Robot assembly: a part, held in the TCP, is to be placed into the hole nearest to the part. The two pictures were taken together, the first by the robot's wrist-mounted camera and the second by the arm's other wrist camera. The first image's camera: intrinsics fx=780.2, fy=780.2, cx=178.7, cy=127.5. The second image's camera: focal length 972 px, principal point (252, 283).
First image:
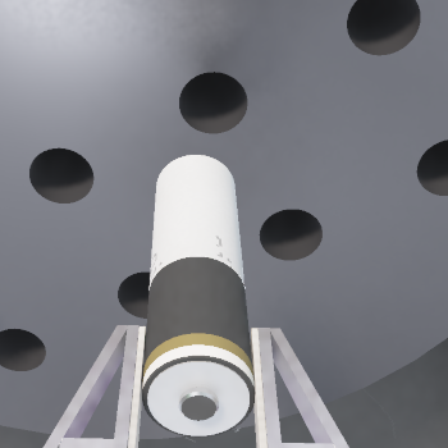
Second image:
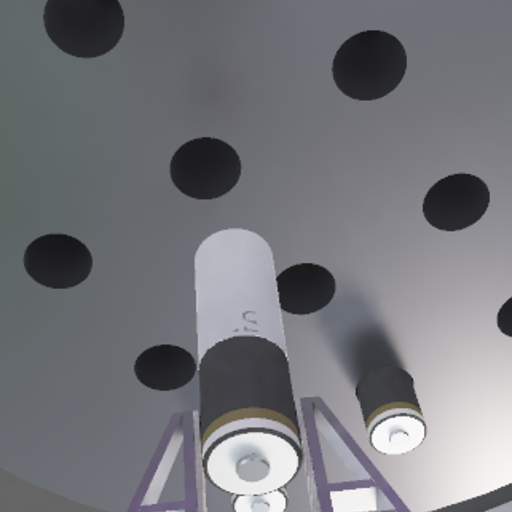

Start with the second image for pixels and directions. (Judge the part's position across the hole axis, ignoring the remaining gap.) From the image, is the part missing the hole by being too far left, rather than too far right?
No
